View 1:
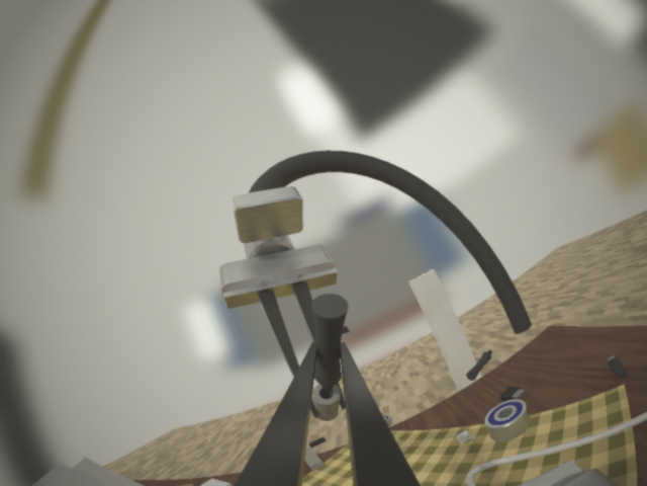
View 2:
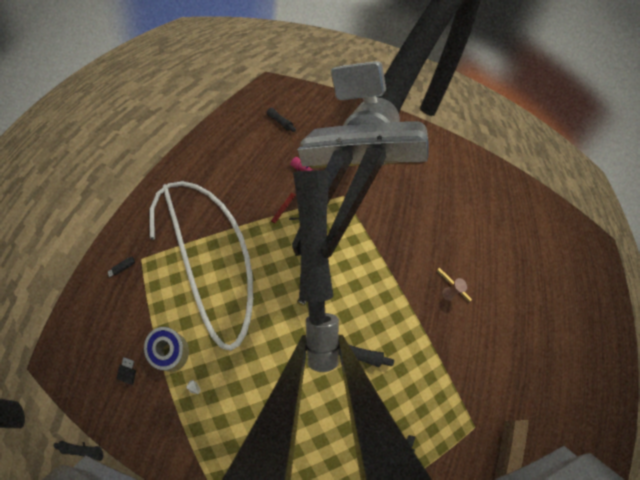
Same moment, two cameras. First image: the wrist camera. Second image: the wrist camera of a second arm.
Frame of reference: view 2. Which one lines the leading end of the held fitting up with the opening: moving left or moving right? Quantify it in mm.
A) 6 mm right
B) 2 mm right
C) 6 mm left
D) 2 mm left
B
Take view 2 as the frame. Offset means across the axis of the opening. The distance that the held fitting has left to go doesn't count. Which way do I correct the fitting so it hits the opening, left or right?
right
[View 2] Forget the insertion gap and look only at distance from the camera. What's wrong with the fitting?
Too close to the camera.
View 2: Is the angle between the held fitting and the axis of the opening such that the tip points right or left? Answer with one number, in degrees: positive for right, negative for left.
+1.0
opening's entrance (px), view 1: [326, 392]
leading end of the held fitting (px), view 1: [327, 385]
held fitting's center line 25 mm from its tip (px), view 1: [328, 365]
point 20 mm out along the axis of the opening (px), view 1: [326, 377]
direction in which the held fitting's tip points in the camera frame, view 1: [-0.01, 0.86, 0.51]
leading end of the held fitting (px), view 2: [317, 321]
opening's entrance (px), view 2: [322, 319]
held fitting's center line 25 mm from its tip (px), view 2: [315, 275]
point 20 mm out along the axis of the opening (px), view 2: [321, 283]
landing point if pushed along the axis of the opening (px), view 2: [317, 322]
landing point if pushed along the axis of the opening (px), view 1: [327, 386]
